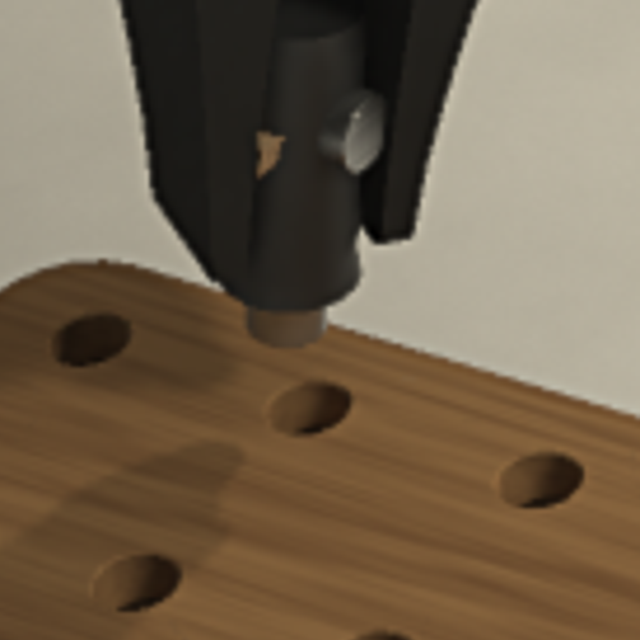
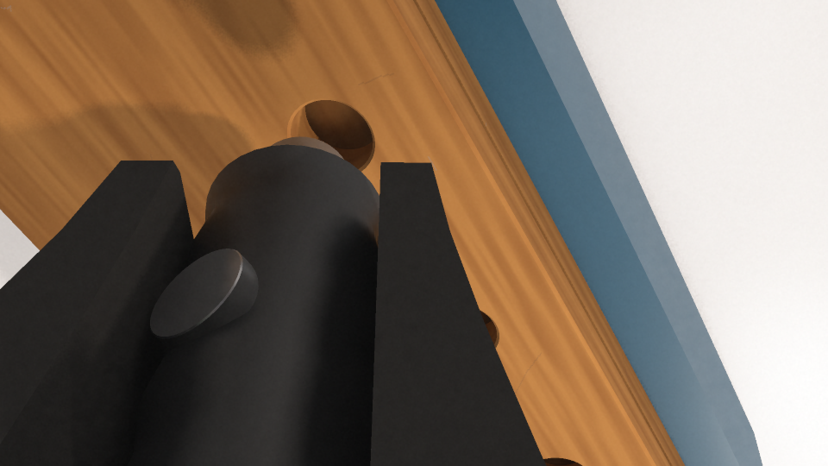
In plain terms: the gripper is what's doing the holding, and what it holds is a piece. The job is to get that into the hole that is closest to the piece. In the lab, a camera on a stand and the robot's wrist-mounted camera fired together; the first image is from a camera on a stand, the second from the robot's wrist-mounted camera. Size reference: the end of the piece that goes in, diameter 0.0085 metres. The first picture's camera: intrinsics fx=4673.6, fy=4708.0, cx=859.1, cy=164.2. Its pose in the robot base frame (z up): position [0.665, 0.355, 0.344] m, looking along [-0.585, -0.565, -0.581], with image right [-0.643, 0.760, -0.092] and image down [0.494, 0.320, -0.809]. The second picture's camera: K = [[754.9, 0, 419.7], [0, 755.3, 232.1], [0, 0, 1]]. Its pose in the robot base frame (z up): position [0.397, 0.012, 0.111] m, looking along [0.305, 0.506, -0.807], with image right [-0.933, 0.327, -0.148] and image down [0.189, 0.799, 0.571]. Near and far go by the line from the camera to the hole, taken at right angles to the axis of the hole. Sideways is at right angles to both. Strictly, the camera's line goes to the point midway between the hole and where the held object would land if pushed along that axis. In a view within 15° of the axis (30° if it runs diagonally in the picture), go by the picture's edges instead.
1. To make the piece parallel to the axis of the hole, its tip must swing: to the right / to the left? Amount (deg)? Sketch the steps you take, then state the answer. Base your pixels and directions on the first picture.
Tip at [286, 325]
30 mm back along its center line: [292, 81]
If it were straight, that would be at [237, 88]
The difference has a component of 55.5 px to the right
At about 10.03 px/mm, that's 55.5 / 10.03 = 5.5 mm
Its rear end leans asin(5.5 / 30) = 11° that way, so its tip points to the left
=> 11 deg right
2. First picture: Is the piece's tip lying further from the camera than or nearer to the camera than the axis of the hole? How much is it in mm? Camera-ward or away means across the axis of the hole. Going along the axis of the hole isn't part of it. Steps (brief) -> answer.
The first picture: tip at [286, 325], hole at [308, 407]
The second picture: tip at [303, 174], hole at [330, 139]
Let g be the gap along the axis, d the offset away from the first picture's camera, and s the offset to the right in the first picture
s ≈ -0.5 mm
In the first picture it looks 8.7 mm out along the axis: 0.79 g + 0.61 d = 8.7
In the second picture it looks 4.0 mm out along the axis: 0.53 g - 0.84 d - 0.14 s = 4.0
Solving: g = 9.8 mm, d = 1.5 mm
=> 1.5 mm further
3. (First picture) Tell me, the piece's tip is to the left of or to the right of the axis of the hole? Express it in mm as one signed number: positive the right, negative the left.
-0.5
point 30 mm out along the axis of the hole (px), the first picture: [260, 175]
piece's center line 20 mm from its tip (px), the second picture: [278, 331]
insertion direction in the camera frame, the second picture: [0.15, -0.57, 0.81]
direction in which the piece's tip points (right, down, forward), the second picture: [-0.03, -0.62, 0.78]
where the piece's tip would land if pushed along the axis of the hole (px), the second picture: [329, 125]
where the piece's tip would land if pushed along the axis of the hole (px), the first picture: [301, 399]
